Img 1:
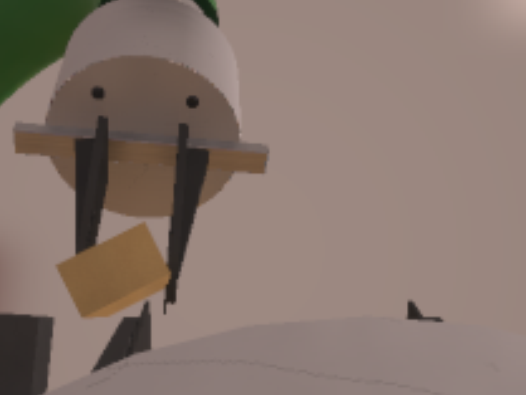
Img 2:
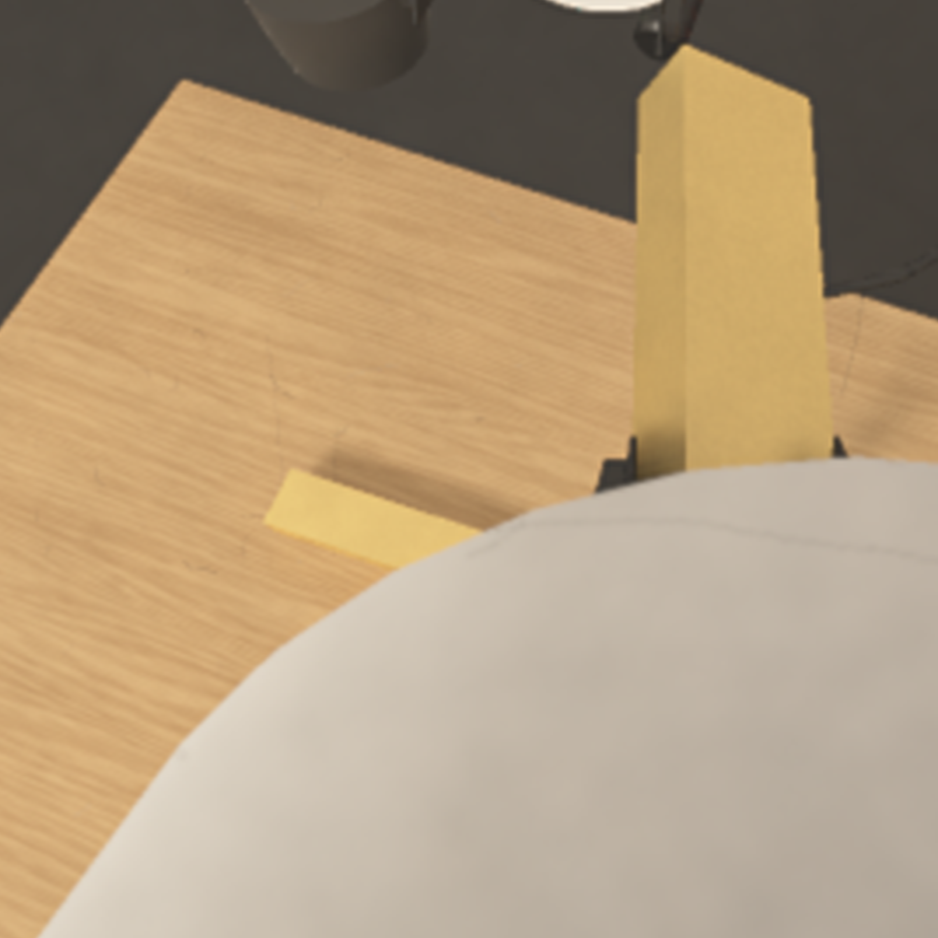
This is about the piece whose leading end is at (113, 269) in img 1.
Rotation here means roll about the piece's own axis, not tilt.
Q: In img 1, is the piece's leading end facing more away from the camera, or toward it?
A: toward
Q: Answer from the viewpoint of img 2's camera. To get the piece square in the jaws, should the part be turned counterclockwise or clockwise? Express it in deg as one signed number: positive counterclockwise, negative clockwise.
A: 31.0
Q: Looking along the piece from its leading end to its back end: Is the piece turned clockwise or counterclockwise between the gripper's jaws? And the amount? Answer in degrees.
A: counterclockwise, 31.0°
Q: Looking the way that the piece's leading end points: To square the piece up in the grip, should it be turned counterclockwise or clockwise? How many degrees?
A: counterclockwise, 31.0°
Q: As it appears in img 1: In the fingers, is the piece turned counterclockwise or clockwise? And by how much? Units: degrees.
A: counterclockwise, 31.0°
